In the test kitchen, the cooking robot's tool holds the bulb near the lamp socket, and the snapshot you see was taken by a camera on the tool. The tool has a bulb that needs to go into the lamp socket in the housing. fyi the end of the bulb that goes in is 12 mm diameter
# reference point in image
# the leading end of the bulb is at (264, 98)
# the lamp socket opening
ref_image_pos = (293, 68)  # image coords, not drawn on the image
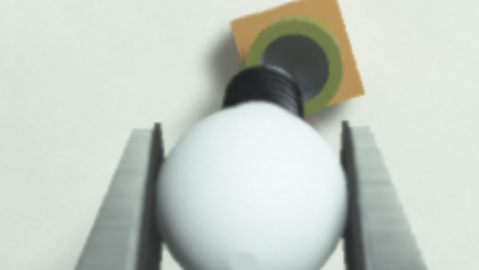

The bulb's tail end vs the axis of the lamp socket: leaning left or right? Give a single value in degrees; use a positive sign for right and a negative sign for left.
0
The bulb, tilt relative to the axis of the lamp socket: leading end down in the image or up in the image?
up
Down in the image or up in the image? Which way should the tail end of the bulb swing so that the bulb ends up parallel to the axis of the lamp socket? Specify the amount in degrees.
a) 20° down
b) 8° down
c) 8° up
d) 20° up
d
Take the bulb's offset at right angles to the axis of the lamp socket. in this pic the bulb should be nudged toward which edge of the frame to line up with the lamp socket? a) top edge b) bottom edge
a
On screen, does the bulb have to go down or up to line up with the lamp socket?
Up
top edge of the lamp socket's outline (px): (294, 33)
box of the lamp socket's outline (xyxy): [259, 34, 329, 103]
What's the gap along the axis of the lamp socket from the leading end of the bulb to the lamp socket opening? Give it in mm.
Unclear from nearly end-on: about 23 to 40 mm. A side view would settle it.
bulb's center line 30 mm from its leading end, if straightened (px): (245, 138)
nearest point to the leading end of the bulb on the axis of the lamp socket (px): (285, 93)
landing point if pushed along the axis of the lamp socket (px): (276, 72)
